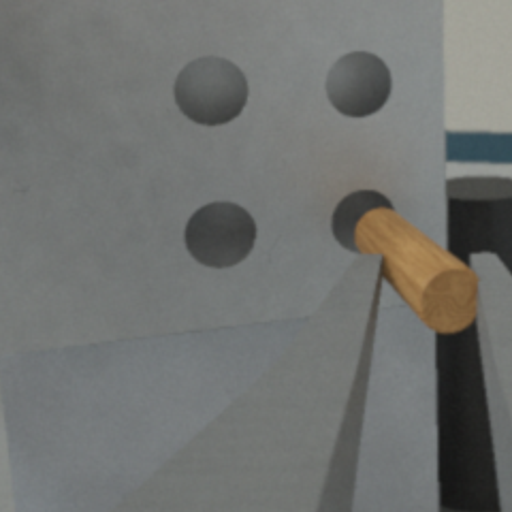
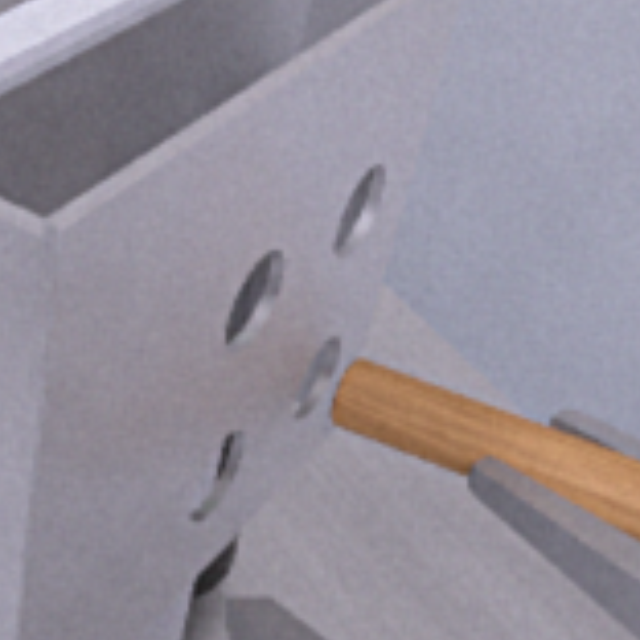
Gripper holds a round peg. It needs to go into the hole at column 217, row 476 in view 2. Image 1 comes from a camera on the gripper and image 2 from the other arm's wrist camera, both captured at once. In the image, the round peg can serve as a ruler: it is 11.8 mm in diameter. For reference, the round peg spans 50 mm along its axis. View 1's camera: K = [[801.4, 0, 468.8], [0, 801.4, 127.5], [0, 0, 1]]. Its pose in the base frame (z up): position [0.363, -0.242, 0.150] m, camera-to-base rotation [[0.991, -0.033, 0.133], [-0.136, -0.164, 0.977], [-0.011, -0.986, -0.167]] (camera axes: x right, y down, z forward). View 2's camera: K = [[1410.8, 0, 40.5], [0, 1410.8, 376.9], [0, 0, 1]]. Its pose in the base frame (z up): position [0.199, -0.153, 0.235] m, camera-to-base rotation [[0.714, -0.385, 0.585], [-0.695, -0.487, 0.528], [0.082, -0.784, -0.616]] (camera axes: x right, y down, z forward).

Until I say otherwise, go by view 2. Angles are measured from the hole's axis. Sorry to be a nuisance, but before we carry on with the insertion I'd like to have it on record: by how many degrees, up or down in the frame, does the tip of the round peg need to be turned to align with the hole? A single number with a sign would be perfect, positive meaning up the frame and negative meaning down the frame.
+5°
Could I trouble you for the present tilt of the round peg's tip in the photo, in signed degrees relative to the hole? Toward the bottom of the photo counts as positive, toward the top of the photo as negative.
+5°
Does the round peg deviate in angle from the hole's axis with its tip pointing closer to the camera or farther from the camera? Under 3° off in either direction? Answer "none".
none
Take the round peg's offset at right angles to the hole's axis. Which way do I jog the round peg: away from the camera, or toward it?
toward
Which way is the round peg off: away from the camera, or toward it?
away
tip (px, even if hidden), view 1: (380, 233)
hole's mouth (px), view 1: (221, 234)
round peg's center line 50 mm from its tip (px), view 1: (451, 299)
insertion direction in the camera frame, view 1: [-0.29, -0.16, 0.94]
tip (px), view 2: (344, 390)
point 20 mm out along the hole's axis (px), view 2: (340, 540)
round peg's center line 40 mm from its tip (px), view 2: (592, 484)
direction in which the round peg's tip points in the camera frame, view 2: [-0.83, -0.35, 0.43]
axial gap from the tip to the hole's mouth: 4 mm
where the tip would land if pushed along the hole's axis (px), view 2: (323, 379)
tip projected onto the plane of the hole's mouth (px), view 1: (376, 228)
